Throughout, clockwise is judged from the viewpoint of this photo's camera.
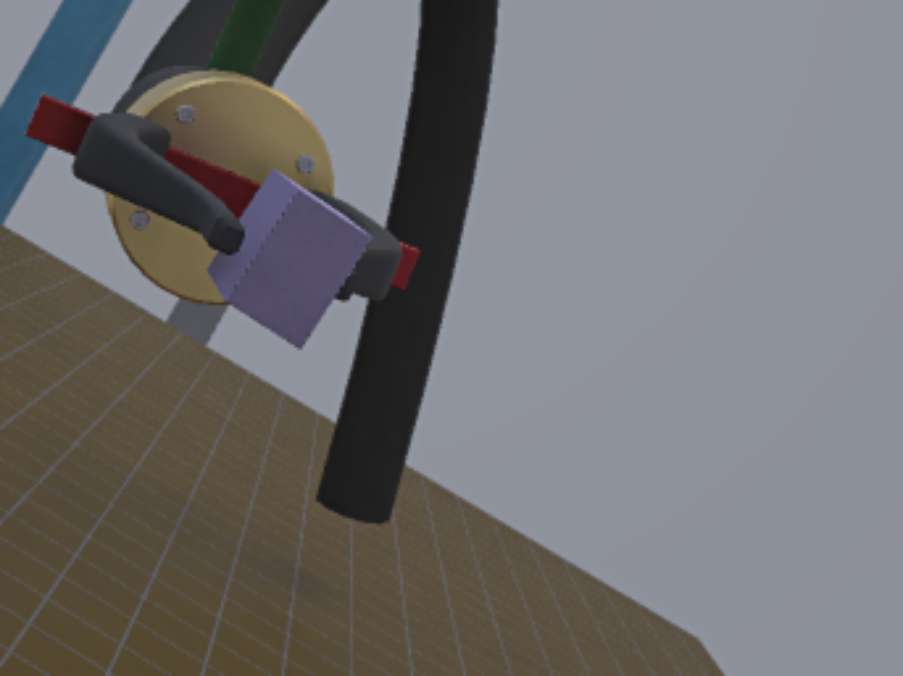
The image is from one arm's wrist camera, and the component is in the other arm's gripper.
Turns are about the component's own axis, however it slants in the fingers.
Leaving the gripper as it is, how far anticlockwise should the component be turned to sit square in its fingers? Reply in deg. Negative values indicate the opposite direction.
11
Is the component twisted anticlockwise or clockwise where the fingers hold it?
Clockwise
